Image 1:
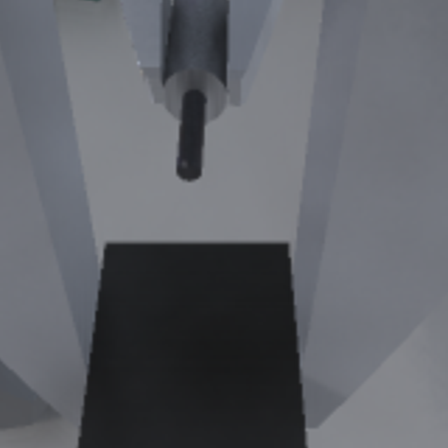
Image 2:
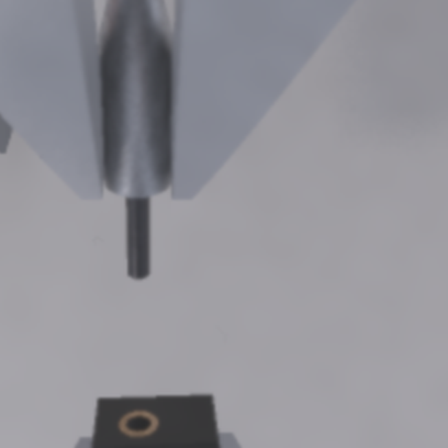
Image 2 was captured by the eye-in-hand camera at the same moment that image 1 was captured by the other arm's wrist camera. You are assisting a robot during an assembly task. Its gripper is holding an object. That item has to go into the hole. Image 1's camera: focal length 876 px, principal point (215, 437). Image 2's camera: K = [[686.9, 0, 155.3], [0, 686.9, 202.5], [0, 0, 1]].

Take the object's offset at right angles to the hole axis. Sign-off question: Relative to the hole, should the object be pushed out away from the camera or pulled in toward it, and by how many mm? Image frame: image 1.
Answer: In toward the camera, 2.7 mm
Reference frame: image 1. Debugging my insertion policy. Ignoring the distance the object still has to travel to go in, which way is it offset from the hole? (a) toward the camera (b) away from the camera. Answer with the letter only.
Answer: b
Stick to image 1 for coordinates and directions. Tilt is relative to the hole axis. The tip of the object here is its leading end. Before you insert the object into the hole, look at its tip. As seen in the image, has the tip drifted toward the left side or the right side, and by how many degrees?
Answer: The left side, 2 degrees
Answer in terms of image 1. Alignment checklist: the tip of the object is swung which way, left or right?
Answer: left
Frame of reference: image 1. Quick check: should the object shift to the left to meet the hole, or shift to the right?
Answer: It should shift to the left.
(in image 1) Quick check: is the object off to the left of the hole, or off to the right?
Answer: It's off to the right.
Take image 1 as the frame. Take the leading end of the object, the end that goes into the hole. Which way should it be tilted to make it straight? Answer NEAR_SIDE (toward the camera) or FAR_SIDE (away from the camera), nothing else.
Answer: NEAR_SIDE
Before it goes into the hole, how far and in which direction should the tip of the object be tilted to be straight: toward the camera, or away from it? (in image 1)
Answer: 9° toward the camera
